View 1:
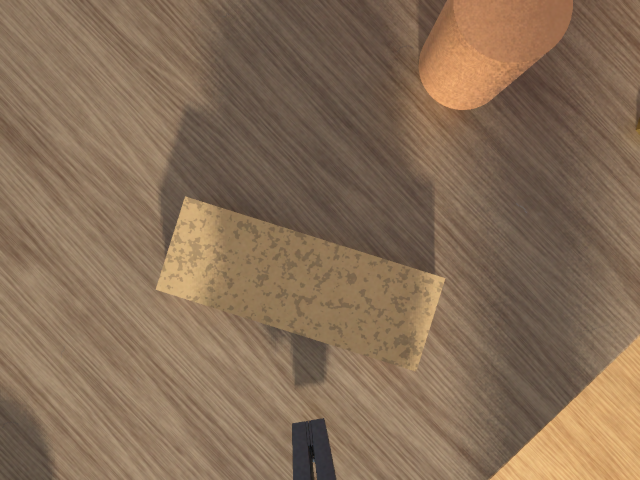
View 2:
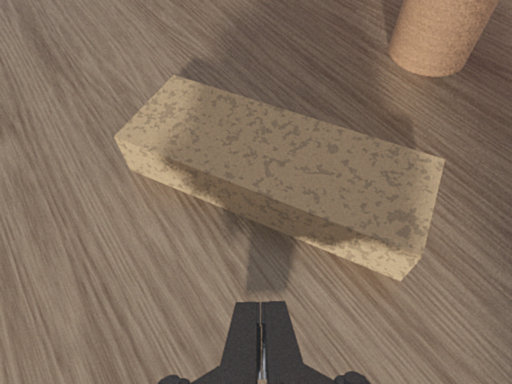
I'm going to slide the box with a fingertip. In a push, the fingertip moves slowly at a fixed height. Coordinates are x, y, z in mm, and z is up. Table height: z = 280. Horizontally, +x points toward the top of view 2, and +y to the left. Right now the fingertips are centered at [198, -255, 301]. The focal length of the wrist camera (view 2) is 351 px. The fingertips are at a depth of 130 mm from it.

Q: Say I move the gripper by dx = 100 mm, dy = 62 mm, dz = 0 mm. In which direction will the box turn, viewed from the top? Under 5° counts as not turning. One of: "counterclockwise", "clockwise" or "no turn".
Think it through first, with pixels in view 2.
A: The push goes from [261, 328] to [143, 134].
In view 2, it goes mostly up.
The center of mass is at [272, 165]. Projected to the push's height, it's at [273, 155].
The push's line passes left of the center of mass.
Pushing up, left of the center of mass, turns it clockwise.
Answer: clockwise
